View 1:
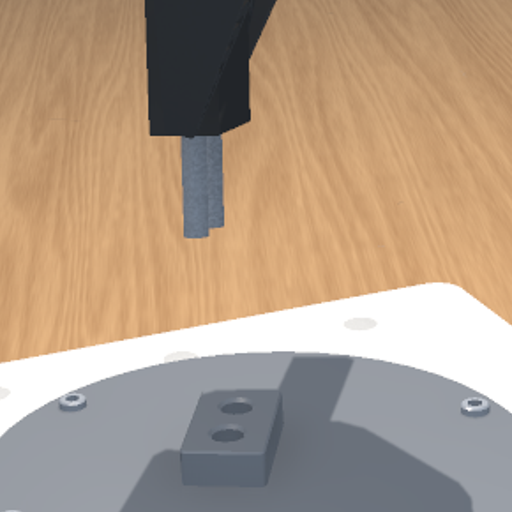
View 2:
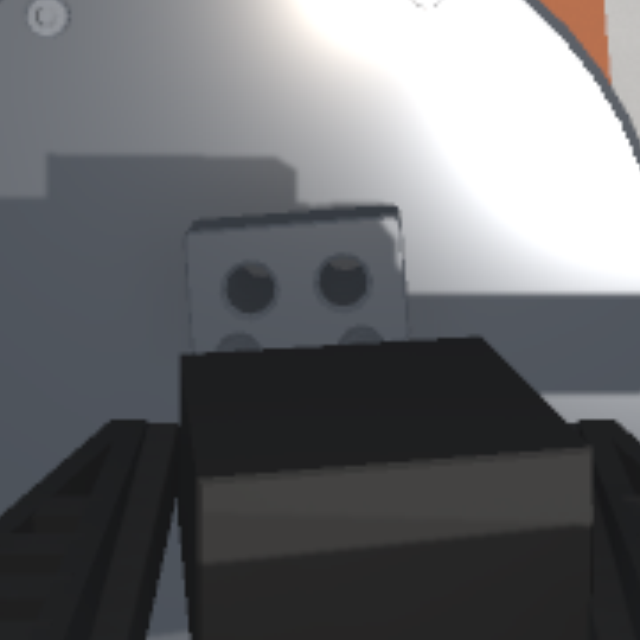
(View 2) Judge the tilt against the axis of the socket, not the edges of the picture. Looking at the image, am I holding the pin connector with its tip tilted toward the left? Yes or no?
Yes
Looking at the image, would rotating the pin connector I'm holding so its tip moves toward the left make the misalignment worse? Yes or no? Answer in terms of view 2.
Yes
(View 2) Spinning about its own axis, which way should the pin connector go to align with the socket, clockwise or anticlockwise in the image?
It should go anticlockwise.
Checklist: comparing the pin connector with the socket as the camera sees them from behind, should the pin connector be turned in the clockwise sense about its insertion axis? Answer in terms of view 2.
No
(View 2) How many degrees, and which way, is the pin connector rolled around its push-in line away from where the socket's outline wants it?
4° clockwise.
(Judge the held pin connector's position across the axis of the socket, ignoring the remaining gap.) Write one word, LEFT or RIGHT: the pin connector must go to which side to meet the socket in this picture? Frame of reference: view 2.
LEFT
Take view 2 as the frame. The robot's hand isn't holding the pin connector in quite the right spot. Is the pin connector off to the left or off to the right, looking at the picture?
It's off to the right.
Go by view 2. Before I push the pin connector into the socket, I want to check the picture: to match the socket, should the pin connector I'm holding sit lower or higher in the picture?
lower
